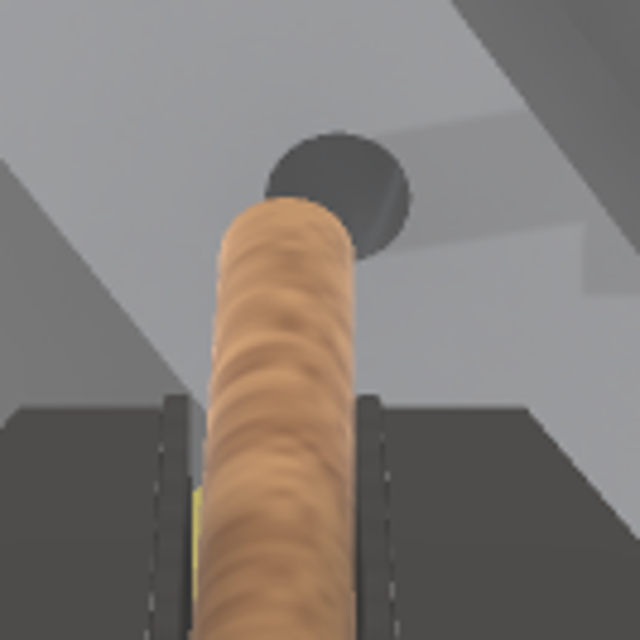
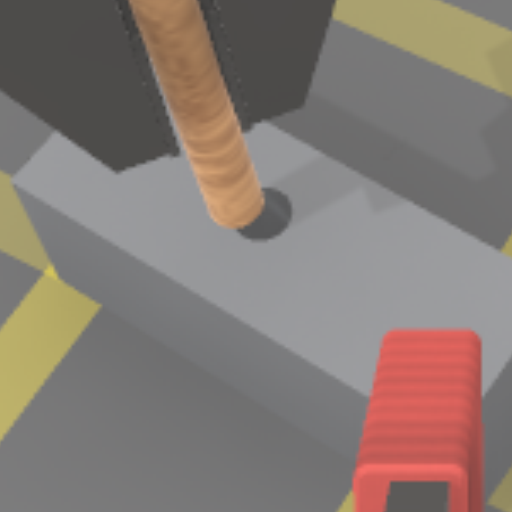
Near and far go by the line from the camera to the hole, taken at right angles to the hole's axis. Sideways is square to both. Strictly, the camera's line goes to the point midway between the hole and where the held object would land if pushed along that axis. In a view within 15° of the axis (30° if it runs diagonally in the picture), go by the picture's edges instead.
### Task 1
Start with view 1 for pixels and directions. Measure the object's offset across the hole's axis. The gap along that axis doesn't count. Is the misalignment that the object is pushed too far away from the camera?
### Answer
Yes
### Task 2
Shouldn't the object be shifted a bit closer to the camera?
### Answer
Yes
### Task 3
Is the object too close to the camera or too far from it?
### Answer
Too far
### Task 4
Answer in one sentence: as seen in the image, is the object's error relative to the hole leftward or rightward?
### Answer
Its error is leftward.
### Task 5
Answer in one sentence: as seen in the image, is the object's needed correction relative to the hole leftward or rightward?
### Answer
Its needed correction is rightward.
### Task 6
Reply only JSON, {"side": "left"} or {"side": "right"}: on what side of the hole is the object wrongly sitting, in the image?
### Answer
{"side": "left"}
